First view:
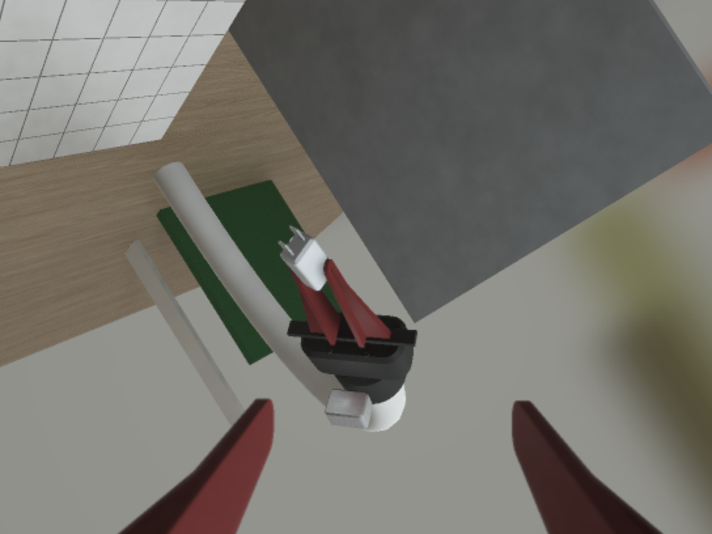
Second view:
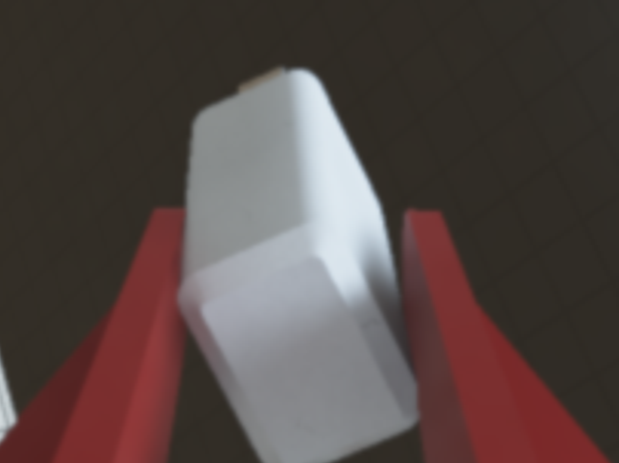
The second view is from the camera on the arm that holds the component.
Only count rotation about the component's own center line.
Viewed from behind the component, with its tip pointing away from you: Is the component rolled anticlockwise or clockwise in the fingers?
anticlockwise
